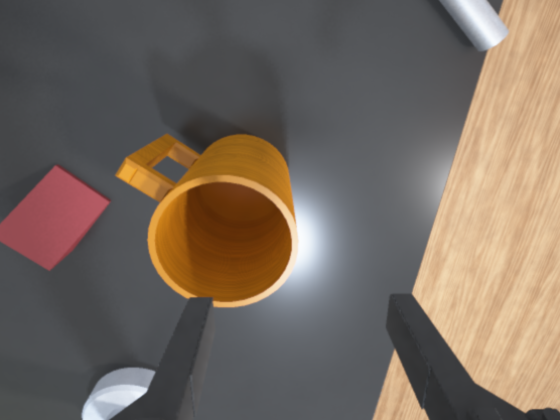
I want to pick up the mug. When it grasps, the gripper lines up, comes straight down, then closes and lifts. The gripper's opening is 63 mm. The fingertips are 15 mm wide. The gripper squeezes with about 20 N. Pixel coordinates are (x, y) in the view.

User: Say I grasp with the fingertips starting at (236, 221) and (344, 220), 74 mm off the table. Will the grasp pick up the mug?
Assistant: Yes
